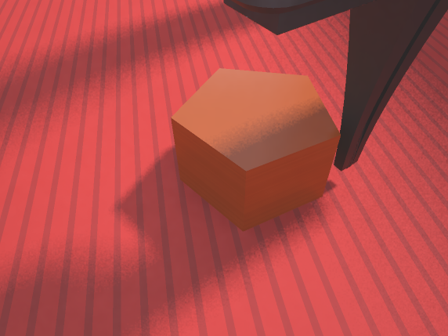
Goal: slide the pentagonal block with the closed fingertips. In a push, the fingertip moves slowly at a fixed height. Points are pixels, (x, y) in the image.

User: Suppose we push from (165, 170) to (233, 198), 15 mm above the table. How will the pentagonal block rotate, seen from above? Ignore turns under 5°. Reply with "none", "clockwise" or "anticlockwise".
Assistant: anticlockwise
